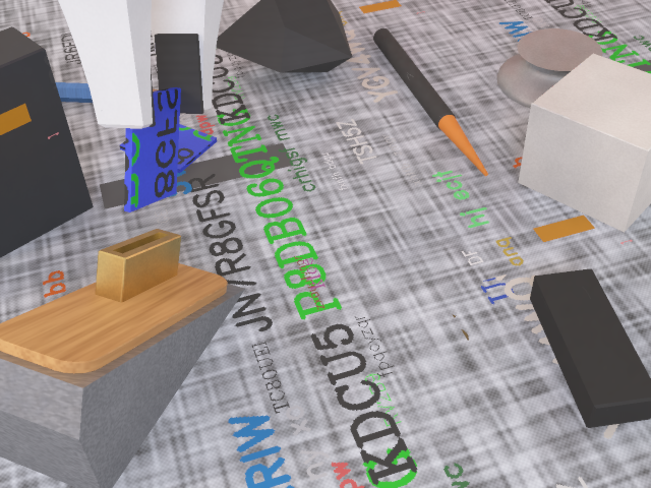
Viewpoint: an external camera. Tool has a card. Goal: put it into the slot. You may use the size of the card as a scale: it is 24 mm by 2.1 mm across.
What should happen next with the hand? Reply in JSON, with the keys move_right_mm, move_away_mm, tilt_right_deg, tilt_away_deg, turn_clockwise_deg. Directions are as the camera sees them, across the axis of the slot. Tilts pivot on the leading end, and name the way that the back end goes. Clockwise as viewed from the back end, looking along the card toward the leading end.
{"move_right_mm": -1.7, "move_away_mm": 10.7, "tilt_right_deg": 3, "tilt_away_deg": 2, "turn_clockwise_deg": 0}
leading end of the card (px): [151, 202]
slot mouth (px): [141, 242]
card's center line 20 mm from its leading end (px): [153, 134]
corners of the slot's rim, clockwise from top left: [112, 250], [159, 232], [169, 234], [122, 253]
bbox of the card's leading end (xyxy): [124, 192, 176, 212]
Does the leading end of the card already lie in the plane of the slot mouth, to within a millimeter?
no
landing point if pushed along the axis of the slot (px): [146, 254]
